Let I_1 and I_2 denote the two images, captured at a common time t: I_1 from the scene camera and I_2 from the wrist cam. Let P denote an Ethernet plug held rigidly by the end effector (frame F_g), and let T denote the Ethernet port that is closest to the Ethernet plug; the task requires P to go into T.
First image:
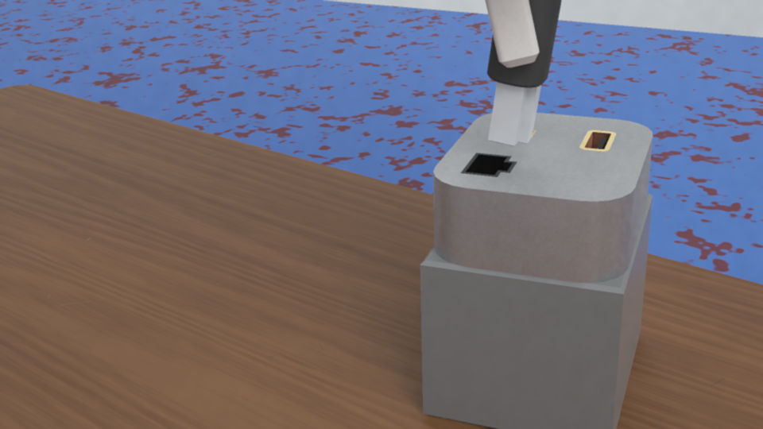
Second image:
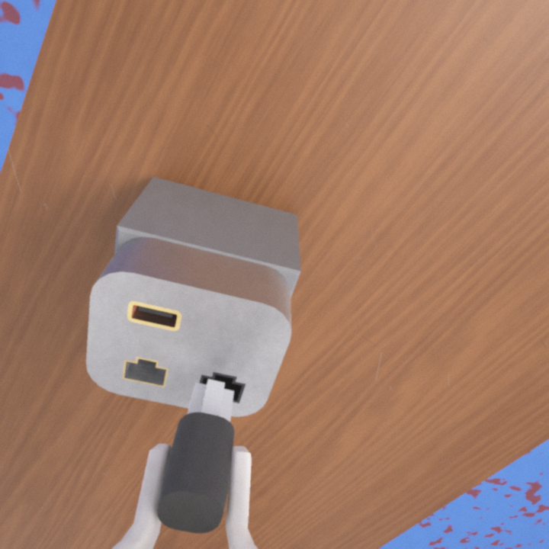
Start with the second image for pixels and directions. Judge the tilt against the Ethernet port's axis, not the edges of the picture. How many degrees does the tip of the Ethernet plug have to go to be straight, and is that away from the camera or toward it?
7.7°, toward the camera
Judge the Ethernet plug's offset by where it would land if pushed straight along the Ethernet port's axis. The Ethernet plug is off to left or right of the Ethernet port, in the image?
Left
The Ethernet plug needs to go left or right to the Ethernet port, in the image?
Right
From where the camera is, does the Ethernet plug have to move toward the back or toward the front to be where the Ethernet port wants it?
back
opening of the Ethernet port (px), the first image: [486, 164]
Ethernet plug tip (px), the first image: [507, 136]
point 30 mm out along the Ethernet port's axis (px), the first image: [488, 44]
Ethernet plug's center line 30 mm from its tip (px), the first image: [527, 14]
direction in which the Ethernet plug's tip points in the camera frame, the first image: [-0.09, 0.89, 0.45]
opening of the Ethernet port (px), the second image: [220, 389]
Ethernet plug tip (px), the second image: [212, 394]
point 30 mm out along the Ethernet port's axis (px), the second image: [206, 475]
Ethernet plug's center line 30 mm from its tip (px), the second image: [196, 478]
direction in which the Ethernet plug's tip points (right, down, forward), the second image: [-0.01, -0.42, 0.91]
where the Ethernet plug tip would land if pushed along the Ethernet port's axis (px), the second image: [215, 377]
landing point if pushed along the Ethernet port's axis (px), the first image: [506, 162]
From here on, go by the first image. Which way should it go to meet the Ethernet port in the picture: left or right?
Left
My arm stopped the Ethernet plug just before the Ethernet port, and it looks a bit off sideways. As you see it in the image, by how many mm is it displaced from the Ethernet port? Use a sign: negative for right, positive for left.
-4.9 mm
